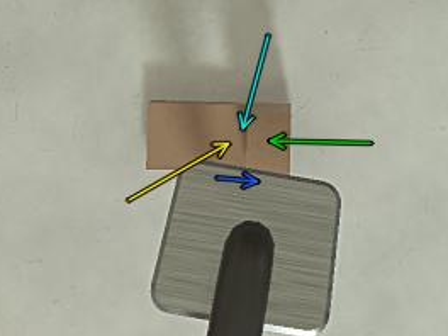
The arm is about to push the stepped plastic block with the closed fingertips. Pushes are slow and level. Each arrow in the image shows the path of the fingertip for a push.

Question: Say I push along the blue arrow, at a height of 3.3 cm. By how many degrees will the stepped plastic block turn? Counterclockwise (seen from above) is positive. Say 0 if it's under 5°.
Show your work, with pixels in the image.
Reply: The push goes from (216, 177) to (257, 181).
In the image, it goes mostly right.
The center of mass is at (239, 139). Projected to the push's height, it's at (236, 146).
The push's line passes below the center of mass.
Pushing right, below the center of mass, turns it counterclockwise.
Answer: 11
